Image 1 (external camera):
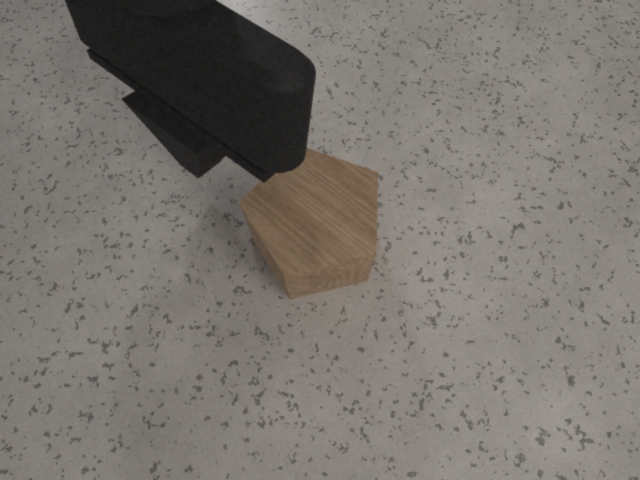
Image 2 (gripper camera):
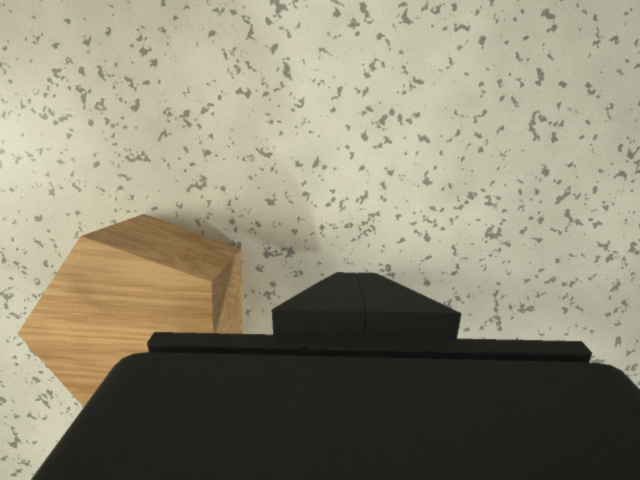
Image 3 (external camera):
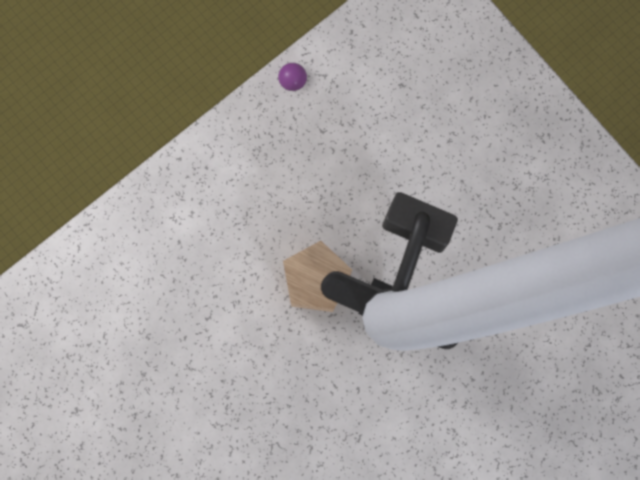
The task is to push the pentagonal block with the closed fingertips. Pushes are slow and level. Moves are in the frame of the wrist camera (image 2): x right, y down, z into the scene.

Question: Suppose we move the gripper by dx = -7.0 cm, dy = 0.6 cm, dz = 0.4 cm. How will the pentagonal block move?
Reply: It slides along with almost no turn.
